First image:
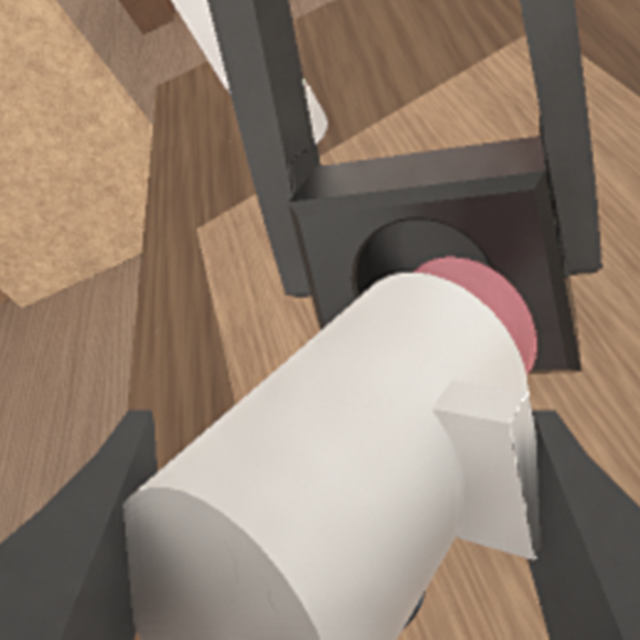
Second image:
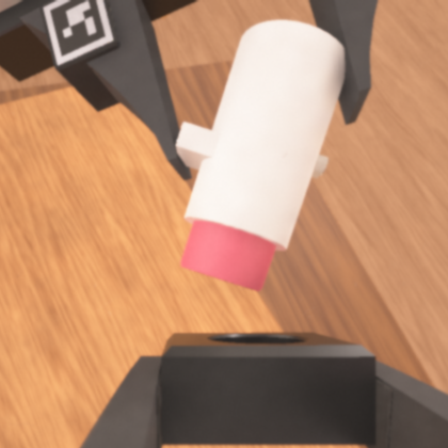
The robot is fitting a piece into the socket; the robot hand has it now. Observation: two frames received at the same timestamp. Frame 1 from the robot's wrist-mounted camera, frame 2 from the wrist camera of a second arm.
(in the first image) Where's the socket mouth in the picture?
(423, 286)
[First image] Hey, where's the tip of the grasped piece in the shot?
(469, 322)
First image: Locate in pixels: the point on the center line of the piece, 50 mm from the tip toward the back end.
(255, 578)
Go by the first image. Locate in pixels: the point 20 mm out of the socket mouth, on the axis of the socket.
(403, 354)
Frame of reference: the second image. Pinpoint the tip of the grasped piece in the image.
(219, 279)
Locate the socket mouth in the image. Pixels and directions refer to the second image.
(257, 338)
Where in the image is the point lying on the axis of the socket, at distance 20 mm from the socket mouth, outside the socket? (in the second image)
(256, 260)
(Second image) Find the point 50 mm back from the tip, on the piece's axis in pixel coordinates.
(284, 81)
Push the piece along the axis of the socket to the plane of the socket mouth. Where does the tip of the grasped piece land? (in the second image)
(219, 339)
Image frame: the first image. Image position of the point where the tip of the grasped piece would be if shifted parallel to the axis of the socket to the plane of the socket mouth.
(476, 273)
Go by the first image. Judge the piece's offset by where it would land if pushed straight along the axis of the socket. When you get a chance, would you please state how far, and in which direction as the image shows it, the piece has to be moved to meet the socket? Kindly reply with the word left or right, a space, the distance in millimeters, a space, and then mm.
left 8.3 mm
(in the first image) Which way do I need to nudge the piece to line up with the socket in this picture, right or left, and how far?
Left, 8.3 mm
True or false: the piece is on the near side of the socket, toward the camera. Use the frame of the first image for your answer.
True
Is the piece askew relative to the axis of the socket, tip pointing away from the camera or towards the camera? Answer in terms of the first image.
towards
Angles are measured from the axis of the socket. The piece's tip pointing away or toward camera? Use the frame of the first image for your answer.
toward
